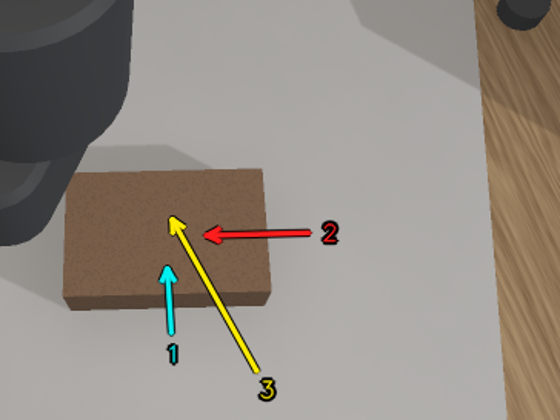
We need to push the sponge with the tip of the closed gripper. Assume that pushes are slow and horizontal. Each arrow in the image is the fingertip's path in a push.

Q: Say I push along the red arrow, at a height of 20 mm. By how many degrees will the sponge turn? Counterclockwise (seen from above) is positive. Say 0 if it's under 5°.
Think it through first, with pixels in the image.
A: The push goes from (308, 232) to (206, 235).
In the image, it goes mostly left.
The center of mass is at (166, 239).
The push's line passes through the center of mass.
Pushing left, through the center of mass, slides it with almost no turn.
Answer: 0
